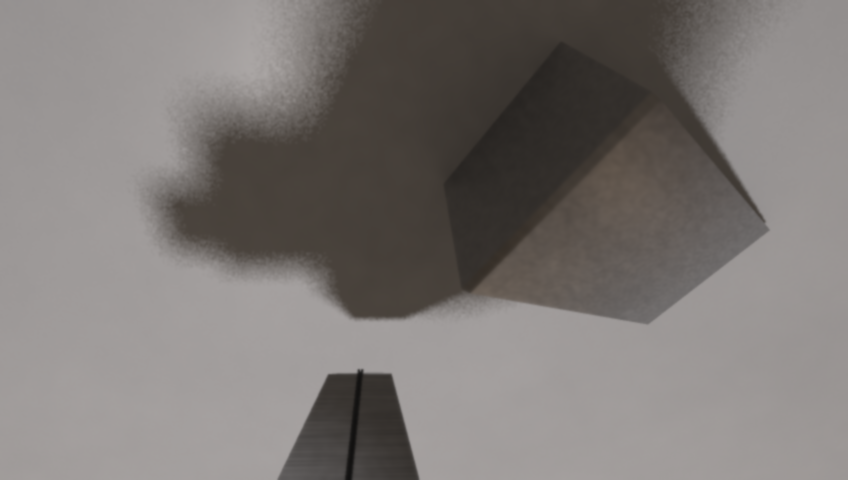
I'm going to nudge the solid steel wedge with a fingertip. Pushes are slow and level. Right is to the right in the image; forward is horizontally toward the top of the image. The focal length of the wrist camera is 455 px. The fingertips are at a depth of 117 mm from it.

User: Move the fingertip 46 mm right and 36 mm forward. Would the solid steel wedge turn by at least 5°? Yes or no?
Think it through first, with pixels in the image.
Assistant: The push goes from (361, 387) to (558, 272).
In the image, it goes mostly right.
The center of mass is at (600, 208). Projected to the push's height, it's at (621, 235).
The push's line passes through the center of mass.
Pushing right, through the center of mass, slides it with almost no turn.
Answer: No
